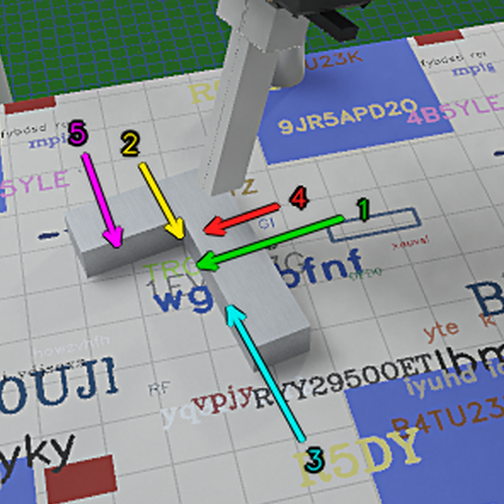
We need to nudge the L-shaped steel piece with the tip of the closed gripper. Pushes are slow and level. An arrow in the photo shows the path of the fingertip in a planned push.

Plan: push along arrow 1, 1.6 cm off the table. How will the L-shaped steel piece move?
It slides, and turns clockwise by about 20° (seen from above).
